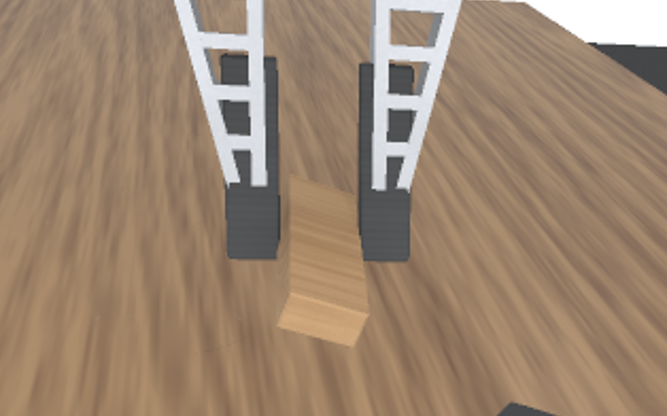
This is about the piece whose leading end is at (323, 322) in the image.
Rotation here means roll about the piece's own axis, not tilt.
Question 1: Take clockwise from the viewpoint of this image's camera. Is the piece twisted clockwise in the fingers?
yes

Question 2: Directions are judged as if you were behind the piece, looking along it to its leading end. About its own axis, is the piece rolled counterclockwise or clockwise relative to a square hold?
counterclockwise

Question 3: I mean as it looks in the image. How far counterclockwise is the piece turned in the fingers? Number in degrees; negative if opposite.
-19

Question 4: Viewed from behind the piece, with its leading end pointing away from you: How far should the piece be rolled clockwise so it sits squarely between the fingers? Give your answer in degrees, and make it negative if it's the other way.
19

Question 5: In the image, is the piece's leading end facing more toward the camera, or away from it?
toward
